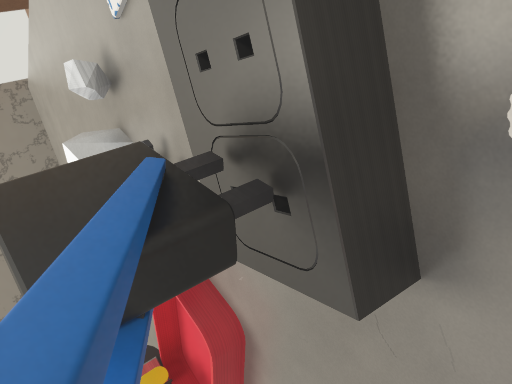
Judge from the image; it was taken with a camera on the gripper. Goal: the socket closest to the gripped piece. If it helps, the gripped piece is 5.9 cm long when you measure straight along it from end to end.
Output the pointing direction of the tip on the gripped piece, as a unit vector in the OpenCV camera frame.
[0.78, -0.34, 0.52]
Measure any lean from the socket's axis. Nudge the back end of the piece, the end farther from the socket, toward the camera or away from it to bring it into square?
Away from it
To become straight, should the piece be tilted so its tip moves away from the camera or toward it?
It should be tilted so its tip moves toward the camera.
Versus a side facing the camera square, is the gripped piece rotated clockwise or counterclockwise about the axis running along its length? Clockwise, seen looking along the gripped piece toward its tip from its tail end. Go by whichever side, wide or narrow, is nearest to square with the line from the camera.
Clockwise
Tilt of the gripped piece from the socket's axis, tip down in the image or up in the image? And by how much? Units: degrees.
Up, 1°
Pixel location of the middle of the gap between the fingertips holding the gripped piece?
(155, 208)
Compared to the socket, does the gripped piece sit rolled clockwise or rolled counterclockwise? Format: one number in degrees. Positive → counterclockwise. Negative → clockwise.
-19
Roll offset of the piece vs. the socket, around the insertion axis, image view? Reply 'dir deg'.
cw 19
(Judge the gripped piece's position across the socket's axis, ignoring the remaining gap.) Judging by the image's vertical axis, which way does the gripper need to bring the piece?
Down
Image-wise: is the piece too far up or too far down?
Too far up
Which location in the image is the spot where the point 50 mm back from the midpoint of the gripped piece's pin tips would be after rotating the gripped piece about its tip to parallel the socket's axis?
(51, 246)
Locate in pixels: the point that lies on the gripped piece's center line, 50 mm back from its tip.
(53, 249)
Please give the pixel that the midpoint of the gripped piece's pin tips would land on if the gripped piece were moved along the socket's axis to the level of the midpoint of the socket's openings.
(248, 170)
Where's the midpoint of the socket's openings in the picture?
(257, 199)
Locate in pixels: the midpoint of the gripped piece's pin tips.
(240, 173)
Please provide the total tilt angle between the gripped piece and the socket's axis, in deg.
4°
